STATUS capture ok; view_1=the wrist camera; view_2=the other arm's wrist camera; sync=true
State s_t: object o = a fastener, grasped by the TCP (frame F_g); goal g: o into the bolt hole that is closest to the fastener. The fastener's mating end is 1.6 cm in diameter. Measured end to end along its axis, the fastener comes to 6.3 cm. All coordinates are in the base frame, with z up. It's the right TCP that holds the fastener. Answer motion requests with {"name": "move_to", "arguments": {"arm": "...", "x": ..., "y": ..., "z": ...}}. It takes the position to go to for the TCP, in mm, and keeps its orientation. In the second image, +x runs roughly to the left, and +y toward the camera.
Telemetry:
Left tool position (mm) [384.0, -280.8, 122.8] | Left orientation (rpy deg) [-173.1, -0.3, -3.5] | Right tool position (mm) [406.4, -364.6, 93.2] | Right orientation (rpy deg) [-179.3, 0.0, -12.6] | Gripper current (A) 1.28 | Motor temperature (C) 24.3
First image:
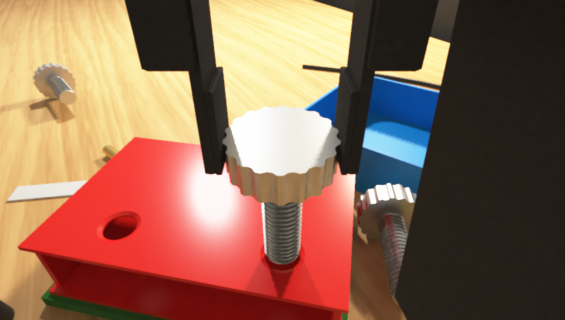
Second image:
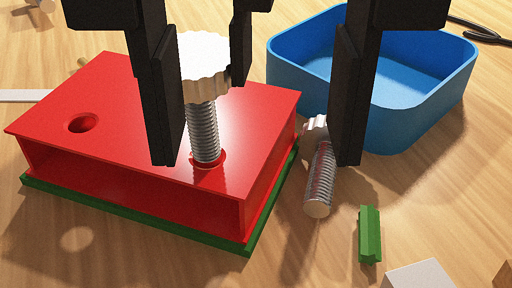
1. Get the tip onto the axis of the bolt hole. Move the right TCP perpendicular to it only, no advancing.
{"name": "move_to", "arguments": {"arm": "right", "x": 406.3, "y": -364.6, "z": 93.2}}

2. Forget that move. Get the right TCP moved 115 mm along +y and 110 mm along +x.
{"name": "move_to", "arguments": {"arm": "right", "x": 516.4, "y": -249.6, "z": 93.2}}

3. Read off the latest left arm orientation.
[-173.1, -0.3, -3.5]
